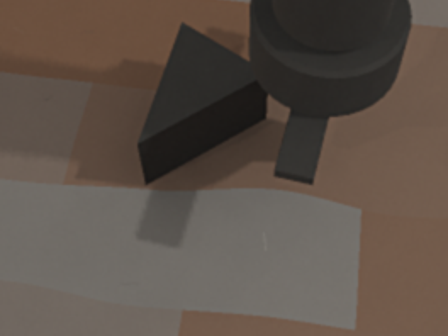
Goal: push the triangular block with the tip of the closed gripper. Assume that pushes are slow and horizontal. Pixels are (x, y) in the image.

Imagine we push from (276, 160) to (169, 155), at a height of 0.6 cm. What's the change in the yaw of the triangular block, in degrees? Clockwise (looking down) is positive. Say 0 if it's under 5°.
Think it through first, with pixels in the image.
In the image, it goes mostly left.
The center of mass is at (198, 101). Projected to the push's height, it's at (199, 116).
The push's line passes below the center of mass.
Pushing left, below the center of mass, turns it clockwise.
Answer: 14
